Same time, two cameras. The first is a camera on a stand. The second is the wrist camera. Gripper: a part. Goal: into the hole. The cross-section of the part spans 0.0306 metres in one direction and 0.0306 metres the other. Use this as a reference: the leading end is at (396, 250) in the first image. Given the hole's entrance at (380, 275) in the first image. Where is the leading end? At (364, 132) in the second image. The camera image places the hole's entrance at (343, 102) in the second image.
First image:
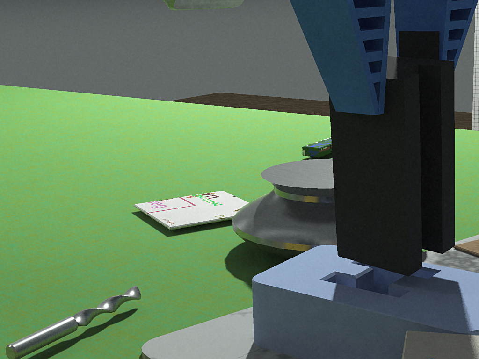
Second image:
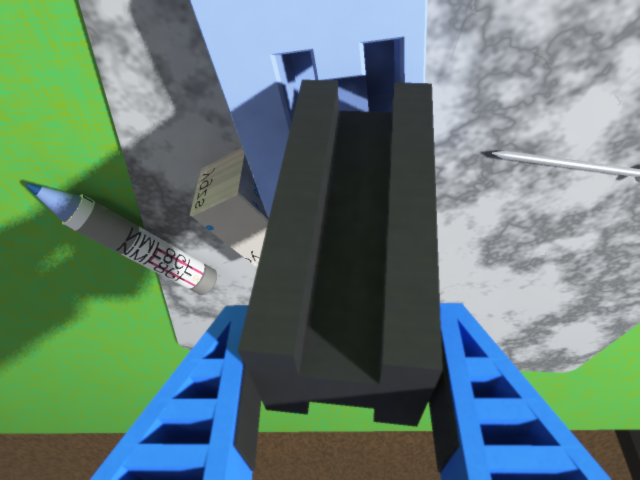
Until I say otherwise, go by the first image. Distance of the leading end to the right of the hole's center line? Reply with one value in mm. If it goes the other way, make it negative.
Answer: 6
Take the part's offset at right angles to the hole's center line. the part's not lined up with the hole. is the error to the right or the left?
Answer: to the right
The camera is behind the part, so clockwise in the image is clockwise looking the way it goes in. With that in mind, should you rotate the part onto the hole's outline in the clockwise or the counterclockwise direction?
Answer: Rotate it in the counterclockwise direction.
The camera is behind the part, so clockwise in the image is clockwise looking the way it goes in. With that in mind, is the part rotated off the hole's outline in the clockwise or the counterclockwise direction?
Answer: It's rotated off in the clockwise direction.
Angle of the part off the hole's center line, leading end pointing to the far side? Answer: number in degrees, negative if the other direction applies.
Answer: 6
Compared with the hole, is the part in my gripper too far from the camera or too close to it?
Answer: It's too far from the camera.
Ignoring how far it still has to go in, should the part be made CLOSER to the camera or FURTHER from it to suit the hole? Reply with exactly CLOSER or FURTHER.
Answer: CLOSER
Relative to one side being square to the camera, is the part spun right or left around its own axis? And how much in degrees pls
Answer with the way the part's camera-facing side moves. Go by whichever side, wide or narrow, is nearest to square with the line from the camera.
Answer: left, 35 deg
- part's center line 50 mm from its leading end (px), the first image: (392, 119)
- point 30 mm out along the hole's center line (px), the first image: (380, 196)
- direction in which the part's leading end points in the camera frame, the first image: [0.09, 0.94, 0.32]
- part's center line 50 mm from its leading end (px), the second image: (348, 299)
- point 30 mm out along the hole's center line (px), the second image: (345, 181)
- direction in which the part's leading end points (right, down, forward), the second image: [0.12, -0.80, 0.58]
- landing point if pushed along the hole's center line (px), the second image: (362, 111)
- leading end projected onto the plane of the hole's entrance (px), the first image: (396, 273)
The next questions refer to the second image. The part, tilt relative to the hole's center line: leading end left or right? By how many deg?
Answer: right, 6 deg
